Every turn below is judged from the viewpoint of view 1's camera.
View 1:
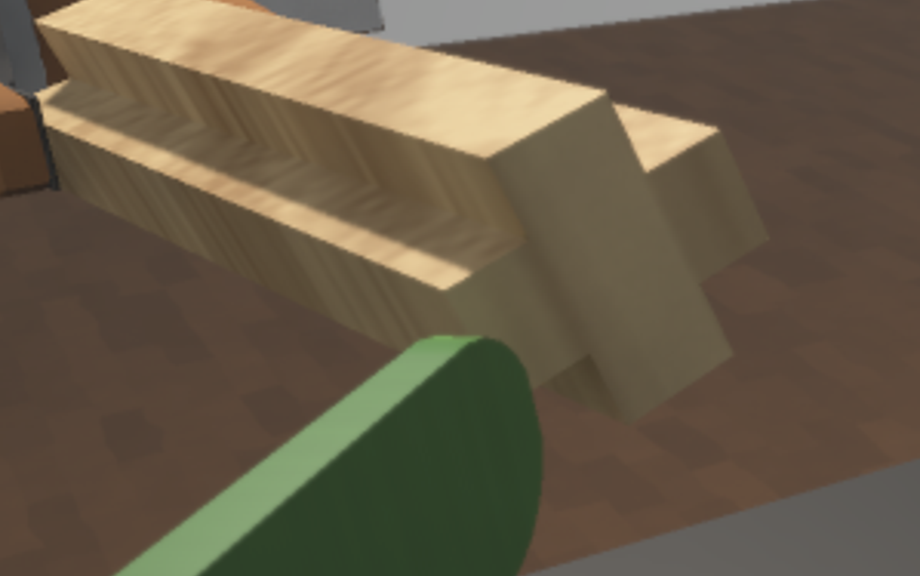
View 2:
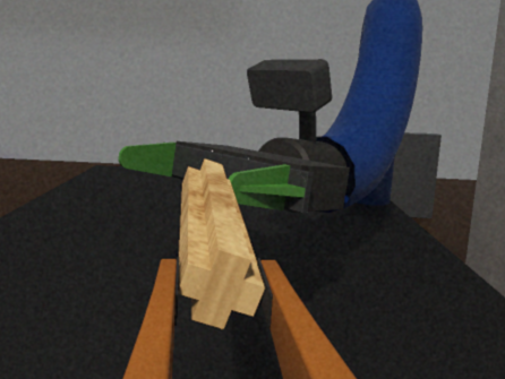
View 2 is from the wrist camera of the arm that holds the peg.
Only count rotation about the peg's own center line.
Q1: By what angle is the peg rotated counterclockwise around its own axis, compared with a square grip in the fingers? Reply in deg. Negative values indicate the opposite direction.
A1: 18
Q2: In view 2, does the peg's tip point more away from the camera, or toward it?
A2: away
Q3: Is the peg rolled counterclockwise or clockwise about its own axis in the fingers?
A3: counterclockwise
